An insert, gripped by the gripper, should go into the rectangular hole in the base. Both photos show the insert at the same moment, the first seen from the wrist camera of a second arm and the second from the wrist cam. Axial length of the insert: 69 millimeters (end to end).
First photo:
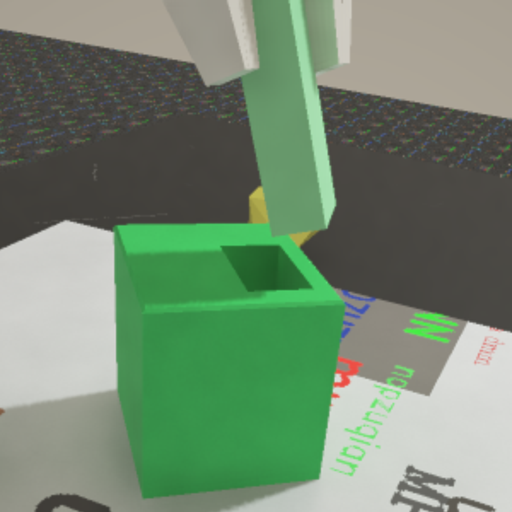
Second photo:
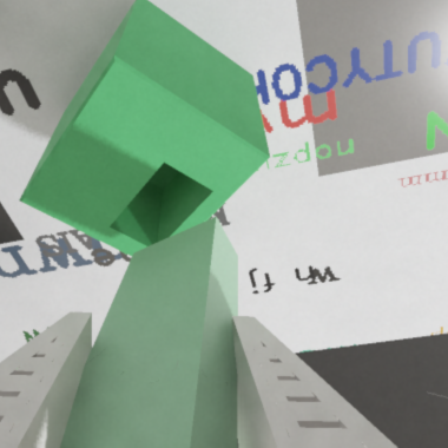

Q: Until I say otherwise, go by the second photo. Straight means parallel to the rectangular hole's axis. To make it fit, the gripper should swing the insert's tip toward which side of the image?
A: Left
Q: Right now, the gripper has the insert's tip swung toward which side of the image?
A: Right
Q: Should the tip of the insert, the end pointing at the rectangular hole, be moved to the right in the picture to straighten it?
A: No
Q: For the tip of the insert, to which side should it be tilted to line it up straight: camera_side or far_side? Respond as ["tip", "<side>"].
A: ["tip", "camera_side"]
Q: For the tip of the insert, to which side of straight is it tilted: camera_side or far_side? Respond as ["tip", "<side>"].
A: ["tip", "far_side"]
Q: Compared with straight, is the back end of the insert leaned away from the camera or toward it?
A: Toward the camera
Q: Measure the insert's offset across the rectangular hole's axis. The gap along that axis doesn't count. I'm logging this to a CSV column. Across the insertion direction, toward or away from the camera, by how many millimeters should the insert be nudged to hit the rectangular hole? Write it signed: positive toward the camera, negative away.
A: 5
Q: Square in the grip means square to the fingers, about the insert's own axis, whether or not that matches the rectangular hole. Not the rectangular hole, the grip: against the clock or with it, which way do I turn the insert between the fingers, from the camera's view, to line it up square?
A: with
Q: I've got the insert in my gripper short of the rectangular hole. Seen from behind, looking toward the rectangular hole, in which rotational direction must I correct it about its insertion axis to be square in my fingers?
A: Clockwise
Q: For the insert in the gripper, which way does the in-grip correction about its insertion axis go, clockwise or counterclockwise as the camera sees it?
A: clockwise
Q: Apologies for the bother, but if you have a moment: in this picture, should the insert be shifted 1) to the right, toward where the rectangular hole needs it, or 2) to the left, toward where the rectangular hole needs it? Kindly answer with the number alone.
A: 2
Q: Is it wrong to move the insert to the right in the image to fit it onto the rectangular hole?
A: Yes
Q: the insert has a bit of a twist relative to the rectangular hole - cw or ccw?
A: cw
